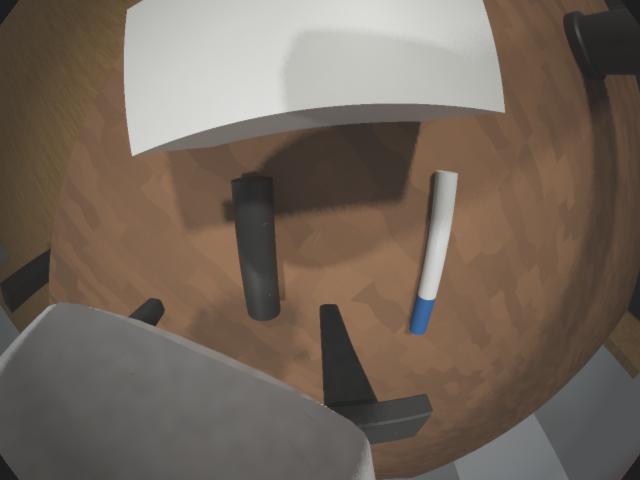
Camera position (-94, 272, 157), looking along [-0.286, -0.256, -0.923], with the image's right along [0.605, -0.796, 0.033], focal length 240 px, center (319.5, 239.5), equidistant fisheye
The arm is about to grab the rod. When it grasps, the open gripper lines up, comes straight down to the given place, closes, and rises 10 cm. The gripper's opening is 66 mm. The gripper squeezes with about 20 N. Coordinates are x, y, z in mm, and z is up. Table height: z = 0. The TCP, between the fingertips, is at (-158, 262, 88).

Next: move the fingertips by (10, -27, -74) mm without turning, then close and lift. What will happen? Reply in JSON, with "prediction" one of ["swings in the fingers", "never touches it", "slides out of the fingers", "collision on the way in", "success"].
{"prediction": "collision on the way in"}

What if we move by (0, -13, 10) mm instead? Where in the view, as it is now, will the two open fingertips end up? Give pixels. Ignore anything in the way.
(178, 338) and (349, 345)

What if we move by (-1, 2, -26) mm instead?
(183, 273) and (312, 274)
